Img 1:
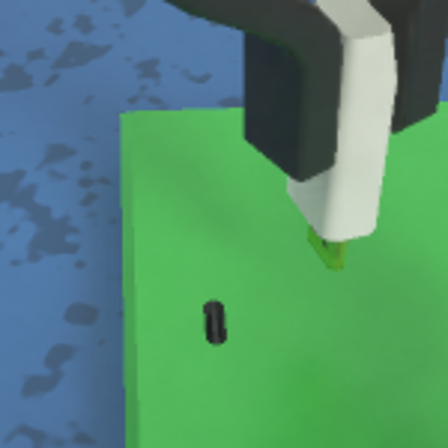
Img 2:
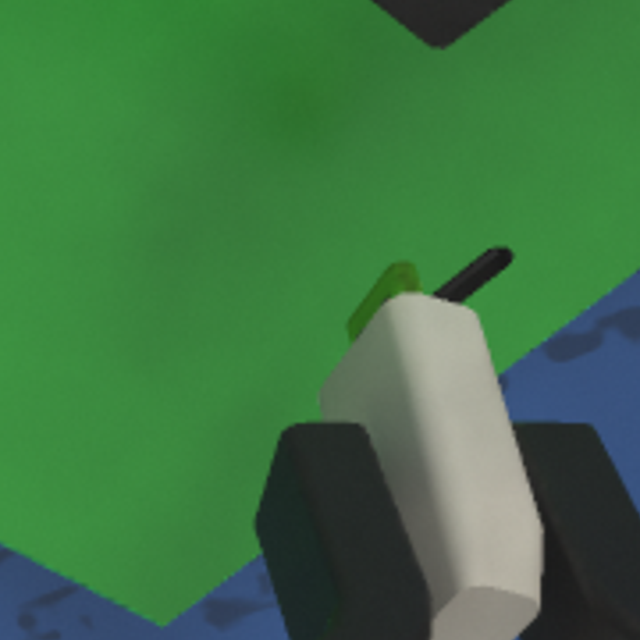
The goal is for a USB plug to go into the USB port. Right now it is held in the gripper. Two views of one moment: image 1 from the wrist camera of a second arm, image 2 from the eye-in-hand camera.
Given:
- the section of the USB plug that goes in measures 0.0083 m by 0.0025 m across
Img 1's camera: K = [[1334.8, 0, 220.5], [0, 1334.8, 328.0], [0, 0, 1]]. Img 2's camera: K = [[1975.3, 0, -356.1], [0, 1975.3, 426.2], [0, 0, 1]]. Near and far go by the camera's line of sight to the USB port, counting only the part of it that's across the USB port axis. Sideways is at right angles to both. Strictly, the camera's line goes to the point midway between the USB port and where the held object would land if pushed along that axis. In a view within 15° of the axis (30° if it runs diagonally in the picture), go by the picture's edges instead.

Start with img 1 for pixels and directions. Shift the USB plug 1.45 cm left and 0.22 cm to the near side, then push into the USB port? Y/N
No. Tilt the USB plug's tail end 3.5° to the near side, pivoting on its tip. Turn it 17.9° clockwise, as seen from its tail end. Then make that move, and guide it straight in.

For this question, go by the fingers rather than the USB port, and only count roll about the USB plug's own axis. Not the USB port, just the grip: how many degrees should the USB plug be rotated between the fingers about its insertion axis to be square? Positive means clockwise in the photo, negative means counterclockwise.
-15.5°

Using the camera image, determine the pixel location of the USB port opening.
(215, 322)

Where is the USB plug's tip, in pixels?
(325, 253)

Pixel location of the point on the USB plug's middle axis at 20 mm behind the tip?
(340, 125)

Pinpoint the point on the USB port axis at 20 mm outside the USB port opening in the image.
(215, 211)

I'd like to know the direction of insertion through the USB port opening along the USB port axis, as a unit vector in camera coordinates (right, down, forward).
[-0.01, 0.70, 0.71]

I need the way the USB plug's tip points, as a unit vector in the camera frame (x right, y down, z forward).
[-0.04, 0.74, 0.67]

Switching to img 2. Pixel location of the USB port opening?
(469, 280)

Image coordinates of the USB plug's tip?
(380, 296)

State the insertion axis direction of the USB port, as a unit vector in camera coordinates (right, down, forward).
[0.03, -0.69, 0.72]

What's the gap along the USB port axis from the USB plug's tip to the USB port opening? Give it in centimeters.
1.17 cm

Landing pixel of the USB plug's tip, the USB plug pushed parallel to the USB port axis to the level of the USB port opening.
(347, 207)

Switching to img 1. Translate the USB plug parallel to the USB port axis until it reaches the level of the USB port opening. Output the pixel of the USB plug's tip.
(320, 315)
